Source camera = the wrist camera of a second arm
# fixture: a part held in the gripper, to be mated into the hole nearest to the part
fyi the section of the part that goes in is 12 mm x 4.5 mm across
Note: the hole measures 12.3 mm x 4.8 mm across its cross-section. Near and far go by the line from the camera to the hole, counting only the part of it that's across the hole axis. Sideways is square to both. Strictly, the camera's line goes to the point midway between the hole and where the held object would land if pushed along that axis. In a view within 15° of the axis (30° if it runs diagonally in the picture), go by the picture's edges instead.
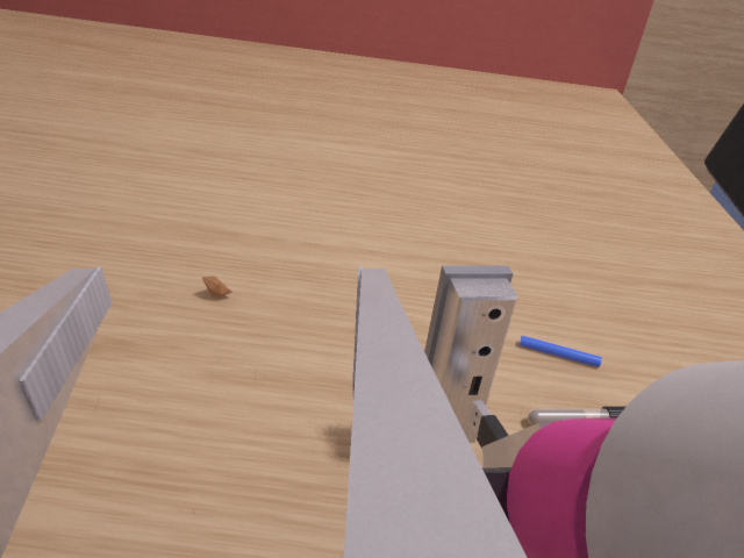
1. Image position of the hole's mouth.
(475, 385)
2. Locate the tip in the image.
(475, 411)
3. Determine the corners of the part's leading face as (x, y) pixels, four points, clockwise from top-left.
(472, 400), (481, 400), (477, 421), (468, 421)
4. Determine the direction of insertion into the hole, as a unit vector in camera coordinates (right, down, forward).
[-0.17, -0.56, 0.81]
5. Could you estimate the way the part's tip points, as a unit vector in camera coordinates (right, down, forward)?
[-0.24, -0.42, 0.88]
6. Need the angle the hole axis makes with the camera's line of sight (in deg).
48°
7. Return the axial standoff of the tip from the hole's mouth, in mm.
11.8 mm
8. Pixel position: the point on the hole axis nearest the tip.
(483, 403)
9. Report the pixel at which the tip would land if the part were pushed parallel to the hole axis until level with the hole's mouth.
(467, 393)
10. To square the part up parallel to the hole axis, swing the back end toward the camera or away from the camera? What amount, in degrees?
Away, 7°
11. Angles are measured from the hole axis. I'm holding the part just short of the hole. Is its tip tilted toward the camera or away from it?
Away from the camera.
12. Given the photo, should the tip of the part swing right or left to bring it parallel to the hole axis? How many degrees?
Right, 7°
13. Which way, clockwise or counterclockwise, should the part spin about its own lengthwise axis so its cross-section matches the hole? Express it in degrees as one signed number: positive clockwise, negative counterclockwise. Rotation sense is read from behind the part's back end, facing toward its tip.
-2
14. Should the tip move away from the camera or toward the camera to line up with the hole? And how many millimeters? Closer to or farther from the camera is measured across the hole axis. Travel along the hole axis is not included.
Toward, 2.6 mm
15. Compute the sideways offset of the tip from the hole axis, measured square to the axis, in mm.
5.4 mm
